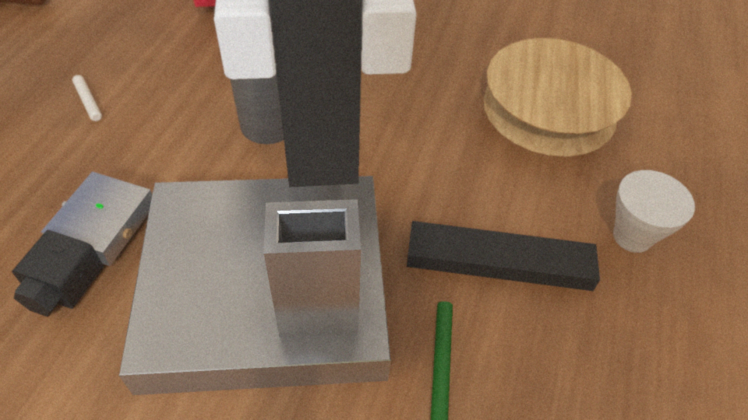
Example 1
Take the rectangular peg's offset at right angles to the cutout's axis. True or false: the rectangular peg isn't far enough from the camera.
True
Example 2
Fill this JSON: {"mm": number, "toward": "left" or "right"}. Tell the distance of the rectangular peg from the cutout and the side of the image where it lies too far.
{"mm": 3.7, "toward": "right"}
